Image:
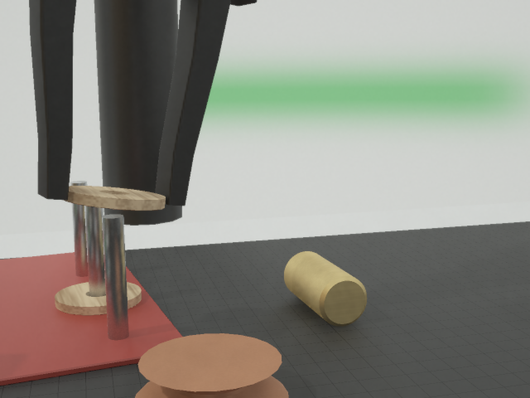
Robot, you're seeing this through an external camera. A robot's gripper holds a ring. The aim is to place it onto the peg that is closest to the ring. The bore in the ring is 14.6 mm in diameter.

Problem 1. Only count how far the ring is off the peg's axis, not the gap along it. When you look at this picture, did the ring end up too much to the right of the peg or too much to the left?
right
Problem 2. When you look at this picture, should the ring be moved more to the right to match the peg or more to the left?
left
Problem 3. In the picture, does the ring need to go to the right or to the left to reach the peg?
It needs to go to the left.
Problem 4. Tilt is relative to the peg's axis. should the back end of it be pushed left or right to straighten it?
left
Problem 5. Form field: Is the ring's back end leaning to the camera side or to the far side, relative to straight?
The back end leans 3° to the far side.
